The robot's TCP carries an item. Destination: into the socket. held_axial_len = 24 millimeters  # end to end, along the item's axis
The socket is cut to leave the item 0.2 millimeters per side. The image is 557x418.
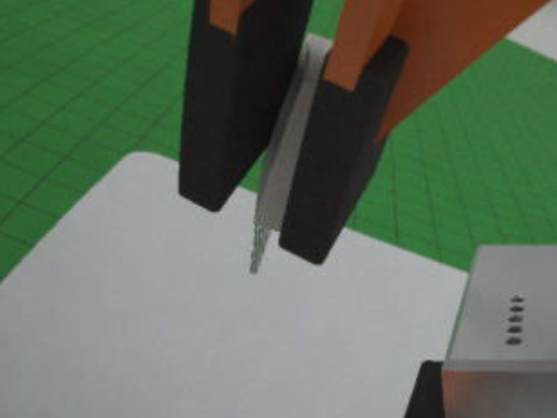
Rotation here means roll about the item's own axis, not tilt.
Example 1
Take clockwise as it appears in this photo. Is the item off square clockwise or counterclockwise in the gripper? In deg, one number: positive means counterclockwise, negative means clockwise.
20.5
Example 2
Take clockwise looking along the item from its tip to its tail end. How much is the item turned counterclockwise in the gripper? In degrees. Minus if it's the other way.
-20.5
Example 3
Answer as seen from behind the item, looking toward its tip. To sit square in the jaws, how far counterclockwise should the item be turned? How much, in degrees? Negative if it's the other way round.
-20.5
